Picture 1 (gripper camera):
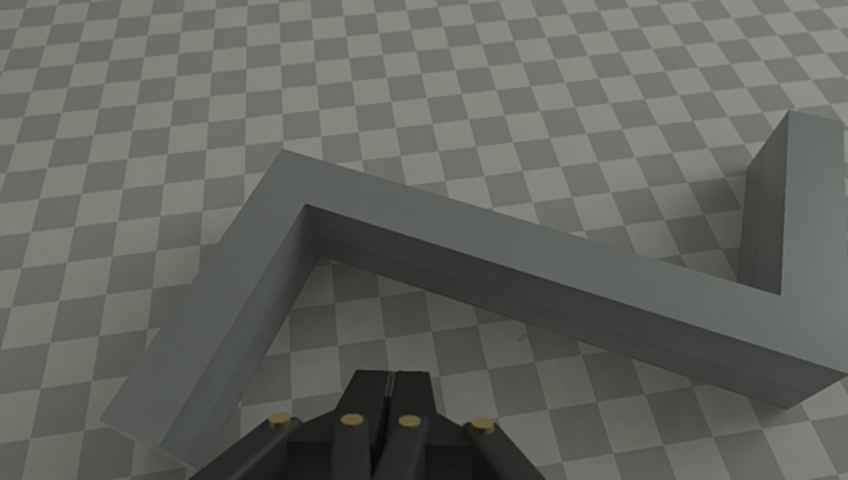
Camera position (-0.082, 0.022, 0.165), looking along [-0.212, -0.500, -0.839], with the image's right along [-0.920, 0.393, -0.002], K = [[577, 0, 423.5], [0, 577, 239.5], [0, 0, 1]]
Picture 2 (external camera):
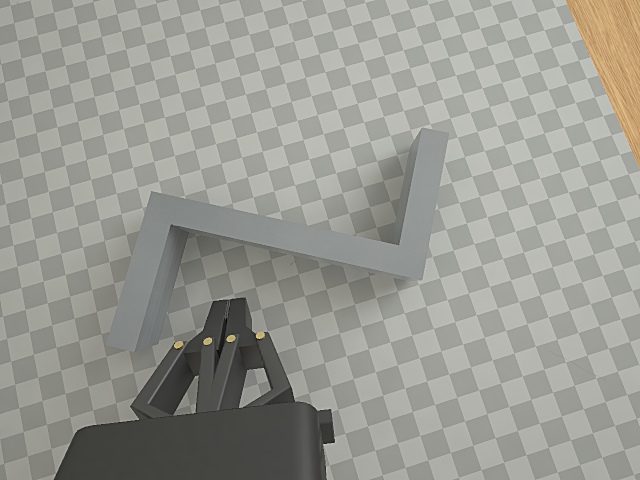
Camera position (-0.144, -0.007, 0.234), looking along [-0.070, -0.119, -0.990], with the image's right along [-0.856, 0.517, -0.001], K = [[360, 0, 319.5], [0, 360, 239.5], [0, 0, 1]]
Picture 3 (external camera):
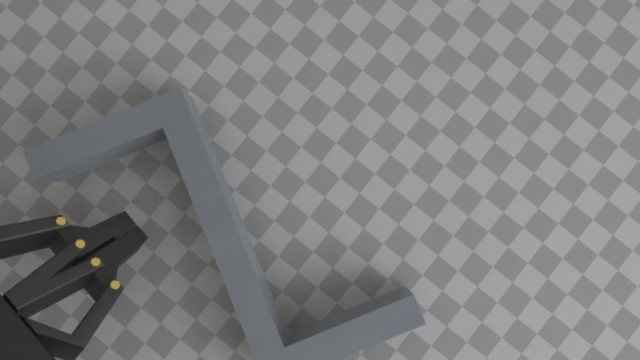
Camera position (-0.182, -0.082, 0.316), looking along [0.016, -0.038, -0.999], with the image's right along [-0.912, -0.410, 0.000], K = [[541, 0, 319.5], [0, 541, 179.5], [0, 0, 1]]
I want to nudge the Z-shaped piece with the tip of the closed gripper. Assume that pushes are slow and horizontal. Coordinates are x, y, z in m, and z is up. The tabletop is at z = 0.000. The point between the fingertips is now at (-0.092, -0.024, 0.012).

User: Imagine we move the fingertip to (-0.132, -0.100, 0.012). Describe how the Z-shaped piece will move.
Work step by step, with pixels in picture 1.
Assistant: The push goes from (392, 405) to (419, 159).
In picture 1, it goes mostly up.
The center of mass is at (523, 273). Projected to the push's height, it's at (522, 277).
The push's line passes left of the center of mass.
Pushing up, left of the center of mass, turns it clockwise.
Answer: It slides, and turns clockwise by about 25° (seen from above).

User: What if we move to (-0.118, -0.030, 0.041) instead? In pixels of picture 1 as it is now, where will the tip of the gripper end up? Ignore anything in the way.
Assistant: (475, 301)

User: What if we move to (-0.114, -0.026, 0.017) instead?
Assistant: (461, 361)
